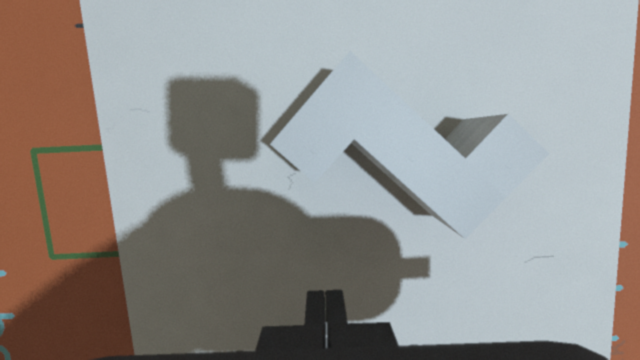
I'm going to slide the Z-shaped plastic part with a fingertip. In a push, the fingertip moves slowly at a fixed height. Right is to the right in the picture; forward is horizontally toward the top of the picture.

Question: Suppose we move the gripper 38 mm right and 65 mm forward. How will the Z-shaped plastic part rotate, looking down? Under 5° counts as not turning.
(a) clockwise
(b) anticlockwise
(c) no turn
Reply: b
